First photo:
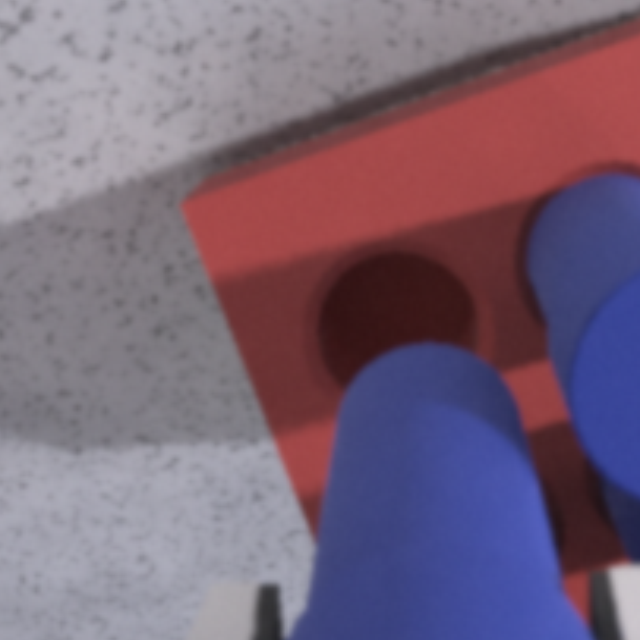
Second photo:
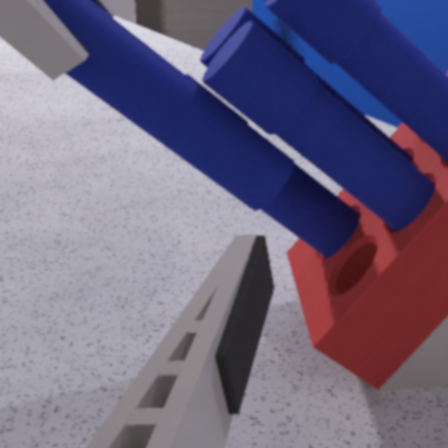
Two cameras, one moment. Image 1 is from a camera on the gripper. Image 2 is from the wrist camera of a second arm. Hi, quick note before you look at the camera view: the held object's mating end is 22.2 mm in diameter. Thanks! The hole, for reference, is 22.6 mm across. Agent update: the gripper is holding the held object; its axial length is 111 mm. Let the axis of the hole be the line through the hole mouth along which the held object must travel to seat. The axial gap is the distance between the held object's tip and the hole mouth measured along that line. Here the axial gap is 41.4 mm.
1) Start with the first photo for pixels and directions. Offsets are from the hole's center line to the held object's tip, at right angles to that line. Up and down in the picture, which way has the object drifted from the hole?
Down
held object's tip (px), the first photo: (429, 436)
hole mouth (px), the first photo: (398, 335)
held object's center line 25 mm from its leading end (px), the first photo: (431, 492)
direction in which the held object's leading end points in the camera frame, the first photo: [-0.01, -0.33, 0.94]
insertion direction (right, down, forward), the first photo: [-0.01, -0.33, 0.94]
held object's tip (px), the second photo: (272, 184)
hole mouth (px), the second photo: (352, 264)
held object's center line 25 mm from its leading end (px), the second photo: (213, 139)
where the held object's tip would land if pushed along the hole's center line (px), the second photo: (361, 251)
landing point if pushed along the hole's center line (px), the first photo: (426, 366)
